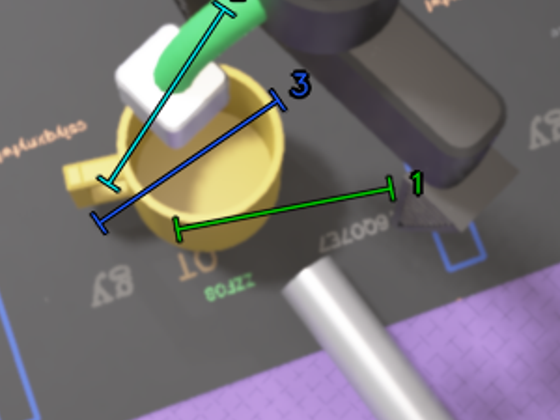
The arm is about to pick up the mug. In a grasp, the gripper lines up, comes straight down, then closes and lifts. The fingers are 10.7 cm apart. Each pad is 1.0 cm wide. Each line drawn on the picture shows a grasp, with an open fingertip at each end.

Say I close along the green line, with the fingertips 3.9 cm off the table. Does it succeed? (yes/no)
no
